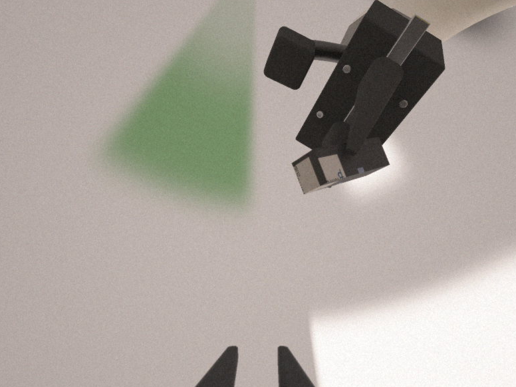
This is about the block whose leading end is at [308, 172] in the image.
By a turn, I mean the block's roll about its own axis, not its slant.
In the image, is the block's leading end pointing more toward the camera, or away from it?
Toward

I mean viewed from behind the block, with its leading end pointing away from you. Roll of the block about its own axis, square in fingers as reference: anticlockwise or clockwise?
Anticlockwise
